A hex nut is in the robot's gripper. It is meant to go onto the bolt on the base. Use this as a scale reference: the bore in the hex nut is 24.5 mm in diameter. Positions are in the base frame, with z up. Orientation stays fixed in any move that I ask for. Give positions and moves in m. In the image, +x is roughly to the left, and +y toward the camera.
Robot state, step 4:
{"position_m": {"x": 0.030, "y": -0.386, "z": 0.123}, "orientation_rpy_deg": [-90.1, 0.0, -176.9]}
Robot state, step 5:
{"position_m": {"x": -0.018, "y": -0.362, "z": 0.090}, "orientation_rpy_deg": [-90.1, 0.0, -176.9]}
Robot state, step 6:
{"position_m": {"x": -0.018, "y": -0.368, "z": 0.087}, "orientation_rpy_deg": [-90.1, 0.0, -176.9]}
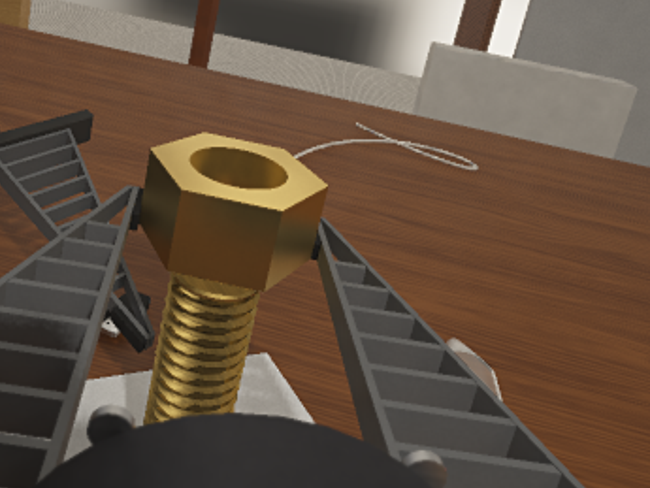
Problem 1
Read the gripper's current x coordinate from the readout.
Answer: -0.018
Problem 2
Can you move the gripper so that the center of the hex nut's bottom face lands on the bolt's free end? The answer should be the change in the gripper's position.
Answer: {"x": 0.000, "y": 0.000, "z": -0.008}
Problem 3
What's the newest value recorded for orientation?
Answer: [-90.1, 0.0, -176.9]
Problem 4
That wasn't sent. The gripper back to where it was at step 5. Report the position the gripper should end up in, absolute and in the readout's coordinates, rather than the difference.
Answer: {"x": -0.018, "y": -0.362, "z": 0.090}
